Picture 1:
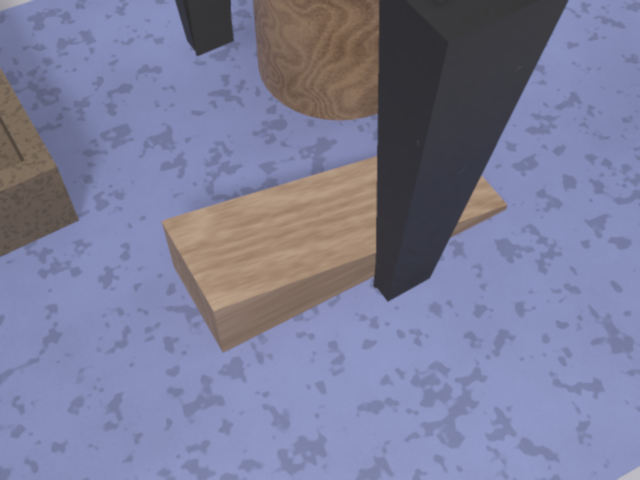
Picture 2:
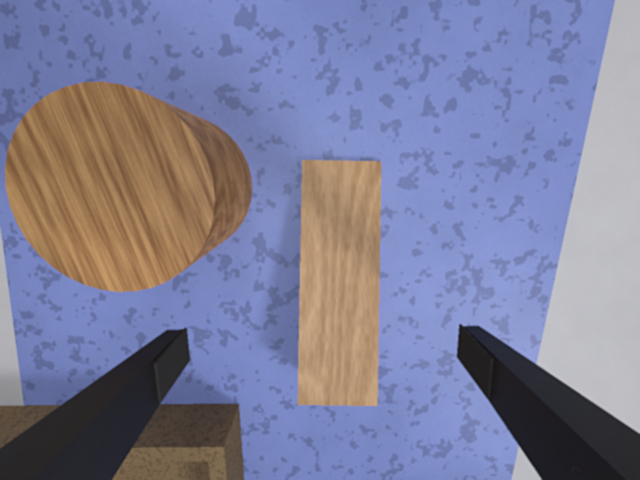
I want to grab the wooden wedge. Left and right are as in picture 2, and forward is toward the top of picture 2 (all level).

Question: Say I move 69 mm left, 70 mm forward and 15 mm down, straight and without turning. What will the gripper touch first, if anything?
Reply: The cylinder
